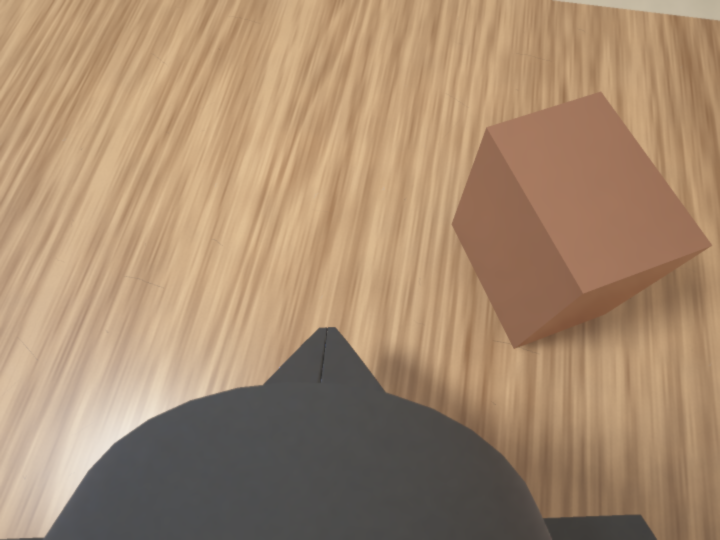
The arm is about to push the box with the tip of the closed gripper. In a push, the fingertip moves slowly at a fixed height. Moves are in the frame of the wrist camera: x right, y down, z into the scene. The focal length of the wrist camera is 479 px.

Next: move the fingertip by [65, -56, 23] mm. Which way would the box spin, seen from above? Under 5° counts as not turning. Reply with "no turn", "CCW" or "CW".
CW
